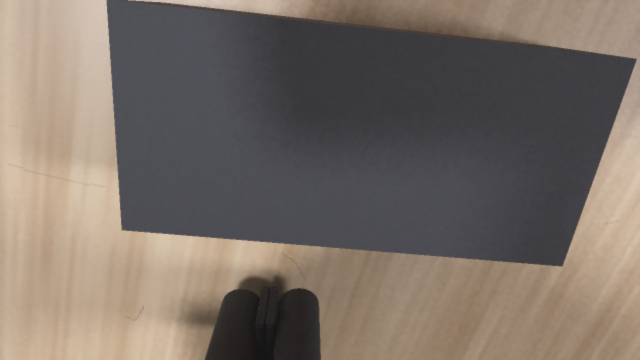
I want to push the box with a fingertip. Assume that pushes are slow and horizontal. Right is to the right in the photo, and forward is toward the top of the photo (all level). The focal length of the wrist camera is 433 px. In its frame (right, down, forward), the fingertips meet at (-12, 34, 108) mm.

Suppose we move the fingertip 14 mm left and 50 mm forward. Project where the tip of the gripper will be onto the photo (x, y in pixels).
(194, 121)

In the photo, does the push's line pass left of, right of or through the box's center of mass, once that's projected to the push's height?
Left of it

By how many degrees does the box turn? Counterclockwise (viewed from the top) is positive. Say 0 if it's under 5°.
-29

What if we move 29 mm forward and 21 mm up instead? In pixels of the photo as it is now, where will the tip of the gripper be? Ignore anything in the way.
(255, 260)
